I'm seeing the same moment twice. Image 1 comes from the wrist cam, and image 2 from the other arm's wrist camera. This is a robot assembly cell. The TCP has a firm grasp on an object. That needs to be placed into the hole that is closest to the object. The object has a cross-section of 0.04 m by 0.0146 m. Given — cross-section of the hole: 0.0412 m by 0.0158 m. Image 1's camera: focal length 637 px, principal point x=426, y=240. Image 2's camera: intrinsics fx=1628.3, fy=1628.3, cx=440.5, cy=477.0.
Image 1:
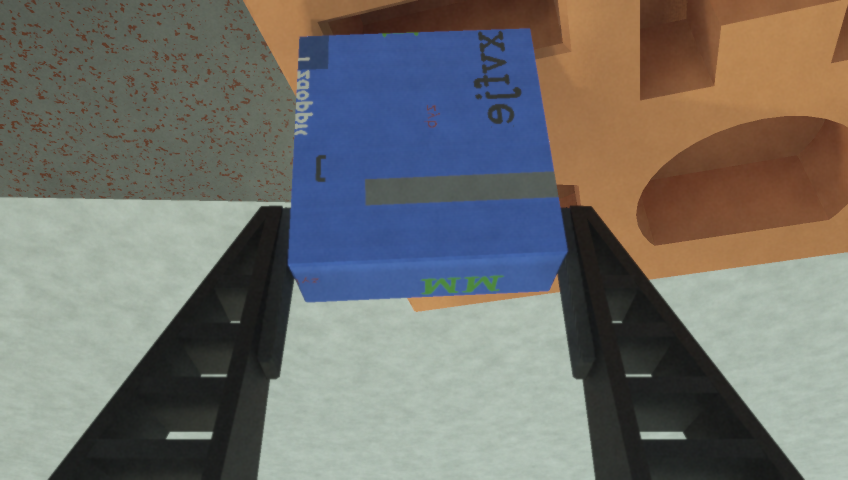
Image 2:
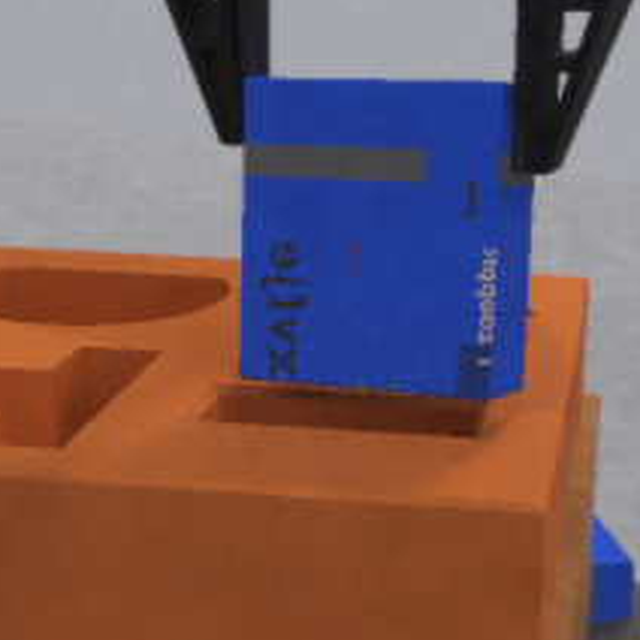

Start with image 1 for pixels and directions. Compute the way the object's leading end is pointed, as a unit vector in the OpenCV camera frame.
[-0.05, -0.89, 0.45]
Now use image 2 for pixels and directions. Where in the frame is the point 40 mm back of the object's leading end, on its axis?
x=390, y=111
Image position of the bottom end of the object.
x=380, y=385
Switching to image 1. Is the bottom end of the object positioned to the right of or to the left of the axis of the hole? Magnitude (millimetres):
Left, 5.9 mm
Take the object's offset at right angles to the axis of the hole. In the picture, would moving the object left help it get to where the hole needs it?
No
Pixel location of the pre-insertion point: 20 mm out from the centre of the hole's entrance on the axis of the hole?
x=449, y=110
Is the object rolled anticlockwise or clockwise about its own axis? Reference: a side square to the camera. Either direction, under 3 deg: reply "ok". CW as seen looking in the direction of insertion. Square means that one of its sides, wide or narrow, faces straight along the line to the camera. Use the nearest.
ok
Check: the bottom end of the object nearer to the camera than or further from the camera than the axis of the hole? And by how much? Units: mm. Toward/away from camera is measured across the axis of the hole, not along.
Further, 2.0 mm
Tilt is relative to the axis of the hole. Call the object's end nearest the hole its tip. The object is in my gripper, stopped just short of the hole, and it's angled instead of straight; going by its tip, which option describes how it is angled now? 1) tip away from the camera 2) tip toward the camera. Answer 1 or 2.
2
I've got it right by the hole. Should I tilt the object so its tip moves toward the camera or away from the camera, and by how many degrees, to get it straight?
Tip away from the camera, 10°
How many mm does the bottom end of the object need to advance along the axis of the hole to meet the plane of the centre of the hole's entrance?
4.1 mm
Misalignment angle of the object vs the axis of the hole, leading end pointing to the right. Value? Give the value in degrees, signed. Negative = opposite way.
-3
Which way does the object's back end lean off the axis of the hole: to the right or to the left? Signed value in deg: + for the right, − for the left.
3
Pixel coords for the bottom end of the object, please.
x=415, y=60
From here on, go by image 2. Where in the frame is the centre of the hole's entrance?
x=339, y=409
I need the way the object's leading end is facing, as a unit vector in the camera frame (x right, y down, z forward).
[-0.04, 0.98, 0.17]
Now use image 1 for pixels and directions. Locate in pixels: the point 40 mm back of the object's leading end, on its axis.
x=427, y=256
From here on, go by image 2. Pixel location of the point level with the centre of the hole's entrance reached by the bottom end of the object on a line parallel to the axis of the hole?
x=380, y=411
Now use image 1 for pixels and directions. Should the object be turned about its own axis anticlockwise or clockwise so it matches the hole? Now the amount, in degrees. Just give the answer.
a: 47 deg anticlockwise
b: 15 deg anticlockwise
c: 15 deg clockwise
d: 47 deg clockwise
b
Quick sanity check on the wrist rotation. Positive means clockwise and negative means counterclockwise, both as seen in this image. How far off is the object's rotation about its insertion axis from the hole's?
15°
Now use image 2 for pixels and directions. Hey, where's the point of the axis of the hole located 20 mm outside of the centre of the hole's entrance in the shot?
x=339, y=279
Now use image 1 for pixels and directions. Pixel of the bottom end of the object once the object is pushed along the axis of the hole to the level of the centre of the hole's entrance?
x=415, y=46
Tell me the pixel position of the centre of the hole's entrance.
x=447, y=37
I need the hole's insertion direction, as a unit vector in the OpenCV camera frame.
[0.00, -0.80, 0.60]
